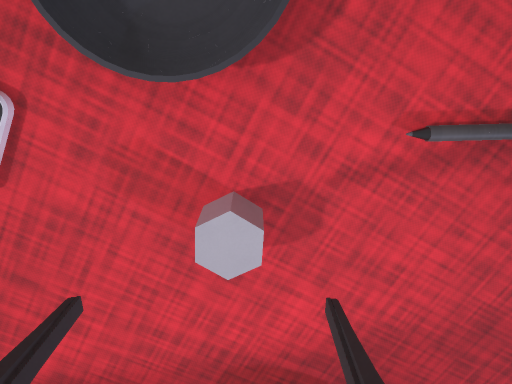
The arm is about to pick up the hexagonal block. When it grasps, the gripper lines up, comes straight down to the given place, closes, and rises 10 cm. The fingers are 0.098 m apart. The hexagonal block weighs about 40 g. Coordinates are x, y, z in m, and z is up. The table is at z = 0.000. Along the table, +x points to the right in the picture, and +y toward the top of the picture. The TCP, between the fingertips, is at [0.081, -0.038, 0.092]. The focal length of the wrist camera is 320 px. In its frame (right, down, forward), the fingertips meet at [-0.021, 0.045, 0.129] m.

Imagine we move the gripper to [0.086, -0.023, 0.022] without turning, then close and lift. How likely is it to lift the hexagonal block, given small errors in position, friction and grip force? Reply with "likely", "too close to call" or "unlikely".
unlikely
